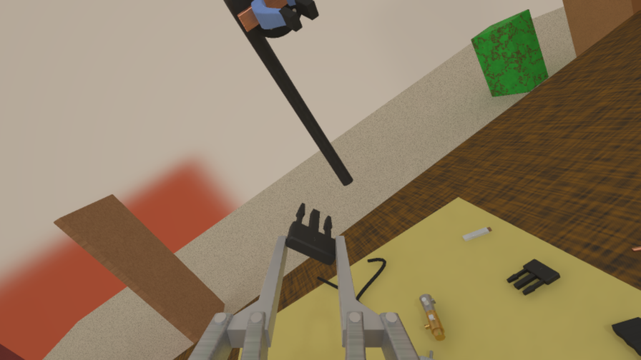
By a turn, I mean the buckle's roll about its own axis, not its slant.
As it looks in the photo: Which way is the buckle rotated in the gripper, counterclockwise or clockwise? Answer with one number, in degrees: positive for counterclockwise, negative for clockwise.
-29
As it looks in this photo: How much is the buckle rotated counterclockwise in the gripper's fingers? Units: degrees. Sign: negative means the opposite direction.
-29
